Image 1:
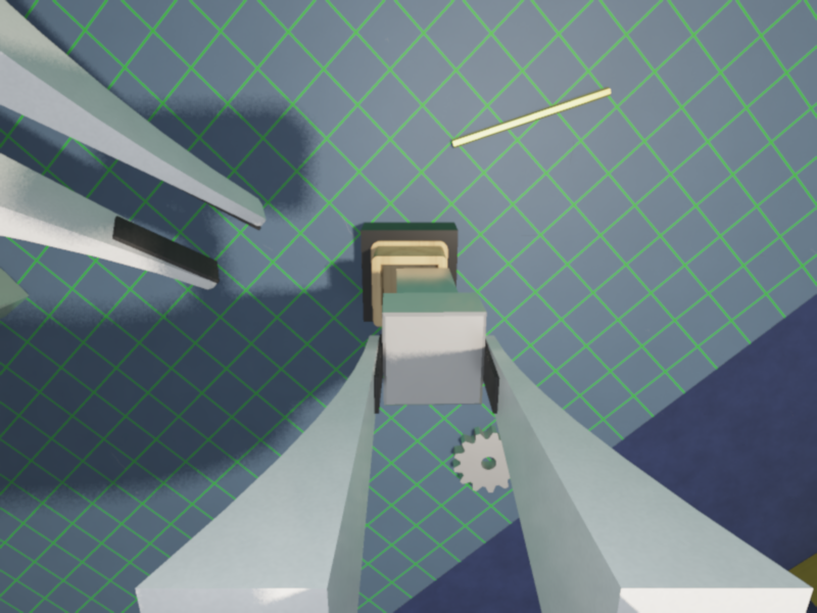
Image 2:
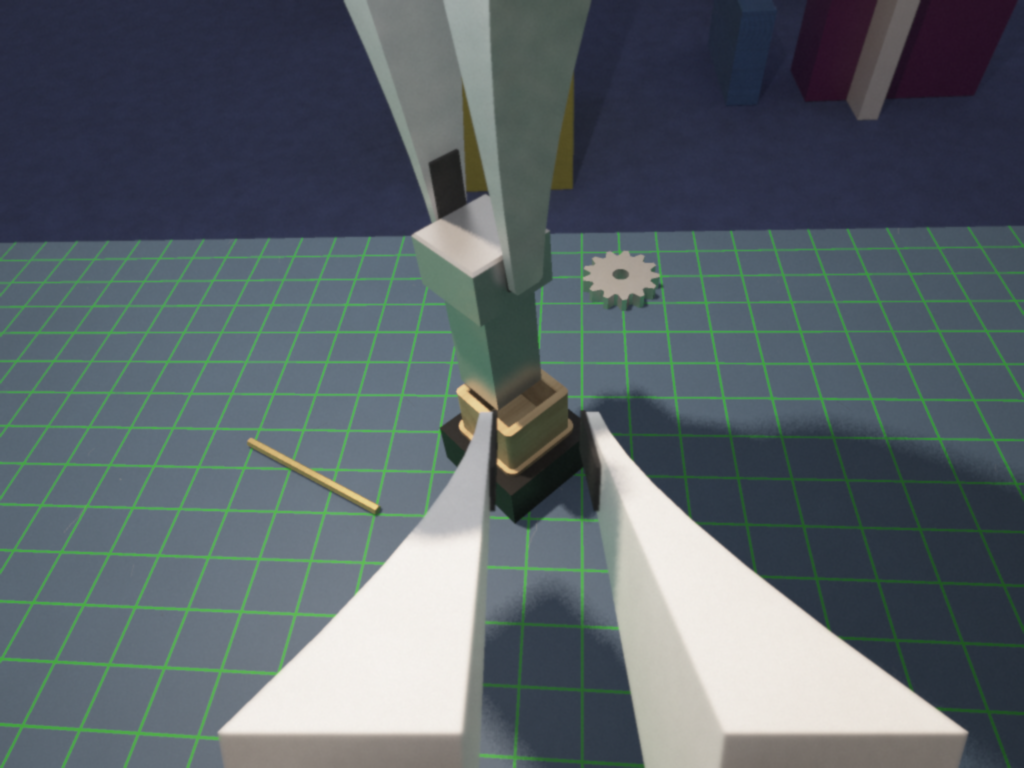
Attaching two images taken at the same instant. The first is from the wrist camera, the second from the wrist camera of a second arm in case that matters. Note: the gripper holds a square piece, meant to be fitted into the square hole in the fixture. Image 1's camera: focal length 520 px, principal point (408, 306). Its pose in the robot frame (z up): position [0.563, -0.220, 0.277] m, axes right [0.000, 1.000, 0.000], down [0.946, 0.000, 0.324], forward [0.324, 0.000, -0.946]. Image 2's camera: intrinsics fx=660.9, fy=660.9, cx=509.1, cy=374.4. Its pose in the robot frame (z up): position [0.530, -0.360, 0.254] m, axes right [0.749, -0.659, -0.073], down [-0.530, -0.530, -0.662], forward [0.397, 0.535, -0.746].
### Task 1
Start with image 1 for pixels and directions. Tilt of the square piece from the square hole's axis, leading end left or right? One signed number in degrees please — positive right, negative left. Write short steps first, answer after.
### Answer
Leading end at (422, 293)
50 mm back along its center line: (429, 334)
If it were straight, that would be at (425, 334)
The difference has a component of 3.5 px right
At about 2.75 px/mm, that's 3.5 / 2.75 = 1.3 mm
Its rear end leans asin(1.3 / 50) = 1° that way, so its leading end points left
=> -1
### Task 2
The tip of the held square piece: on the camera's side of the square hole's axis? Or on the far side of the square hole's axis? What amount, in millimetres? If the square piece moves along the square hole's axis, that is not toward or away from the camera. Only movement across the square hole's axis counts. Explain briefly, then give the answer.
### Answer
Image 1: leading end at (422, 293), square hole at (409, 292)
Image 2: leading end at (501, 379), square hole at (511, 390)
Let g be the gap along the axis, d the offset away from image 1's camera, and s the offset to the right in image 1
s ≈ 5.9 mm
In image 1 it looks 0.5 mm out along the axis: 0.3 g + 0.95 d - 0.04 s = 0.5
In image 2 it looks 5.1 mm out along the axis: 0.65 g + 0.48 d + 0.59 s = 5.1
Solving: g = 2.5 mm, d = 0.0 mm
=> 0.0 mm
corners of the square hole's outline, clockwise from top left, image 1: (380, 264), (438, 264), (437, 318), (381, 318)
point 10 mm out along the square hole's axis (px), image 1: (409, 299)
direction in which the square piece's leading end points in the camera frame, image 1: [-0.03, -0.32, 0.95]
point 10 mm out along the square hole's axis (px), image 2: (510, 374)
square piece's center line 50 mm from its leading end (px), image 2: (487, 284)
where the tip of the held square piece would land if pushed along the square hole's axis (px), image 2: (501, 383)
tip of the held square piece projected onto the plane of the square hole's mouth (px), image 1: (422, 291)
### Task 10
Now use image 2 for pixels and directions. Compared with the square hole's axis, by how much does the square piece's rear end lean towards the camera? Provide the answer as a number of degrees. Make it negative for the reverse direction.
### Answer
-1
